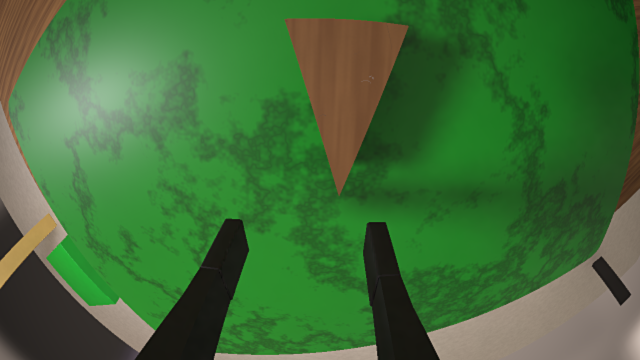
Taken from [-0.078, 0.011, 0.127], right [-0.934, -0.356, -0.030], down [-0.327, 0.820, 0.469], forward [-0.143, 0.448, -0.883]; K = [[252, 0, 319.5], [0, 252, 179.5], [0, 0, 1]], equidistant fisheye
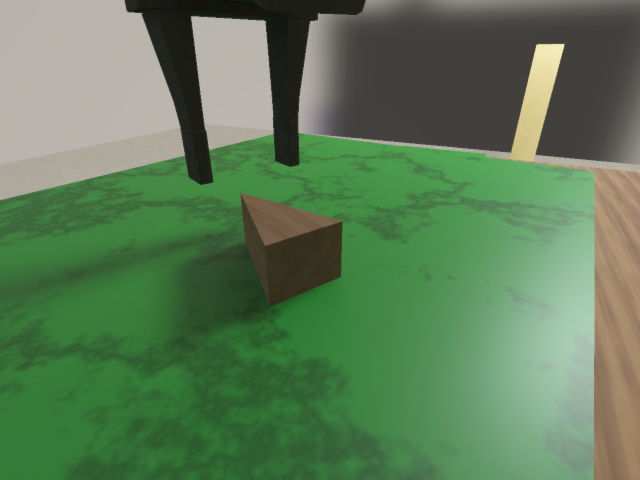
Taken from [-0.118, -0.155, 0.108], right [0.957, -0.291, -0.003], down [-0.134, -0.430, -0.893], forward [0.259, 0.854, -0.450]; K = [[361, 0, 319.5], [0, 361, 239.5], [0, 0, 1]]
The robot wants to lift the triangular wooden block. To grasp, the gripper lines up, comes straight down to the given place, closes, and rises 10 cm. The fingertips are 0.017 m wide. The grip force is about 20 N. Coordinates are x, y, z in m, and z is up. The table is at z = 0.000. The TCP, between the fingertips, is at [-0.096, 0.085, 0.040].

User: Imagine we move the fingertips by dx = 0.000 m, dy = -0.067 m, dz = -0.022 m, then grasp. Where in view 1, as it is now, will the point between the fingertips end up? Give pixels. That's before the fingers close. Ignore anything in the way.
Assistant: [361, 88]

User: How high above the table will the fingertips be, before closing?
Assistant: 0.019 m

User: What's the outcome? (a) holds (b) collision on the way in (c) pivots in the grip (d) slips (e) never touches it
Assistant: a

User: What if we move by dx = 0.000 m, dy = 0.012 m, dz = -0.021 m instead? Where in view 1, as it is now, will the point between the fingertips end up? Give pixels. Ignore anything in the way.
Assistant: [300, 228]

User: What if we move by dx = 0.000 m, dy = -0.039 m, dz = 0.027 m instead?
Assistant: [341, 204]
